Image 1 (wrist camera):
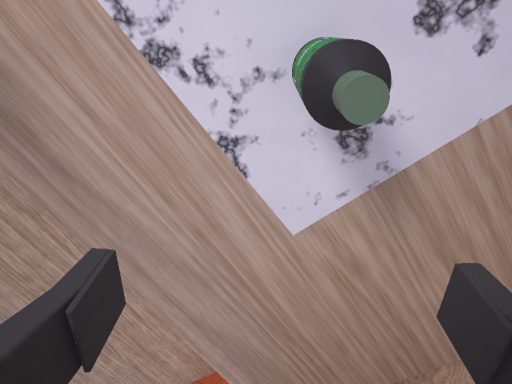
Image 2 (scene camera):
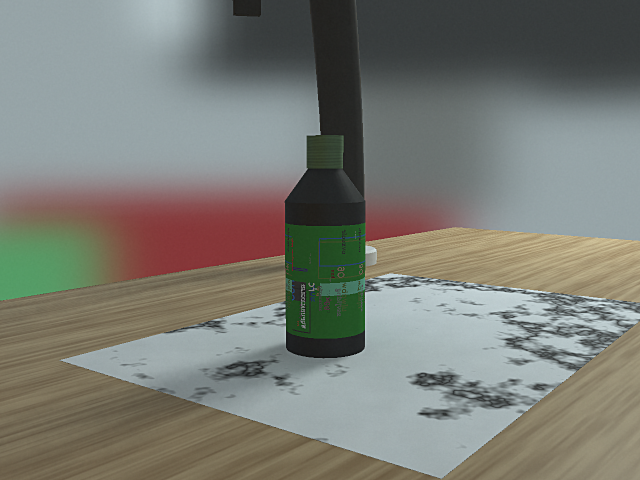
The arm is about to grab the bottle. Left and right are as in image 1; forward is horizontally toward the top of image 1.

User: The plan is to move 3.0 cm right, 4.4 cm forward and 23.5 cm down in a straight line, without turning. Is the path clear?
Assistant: No
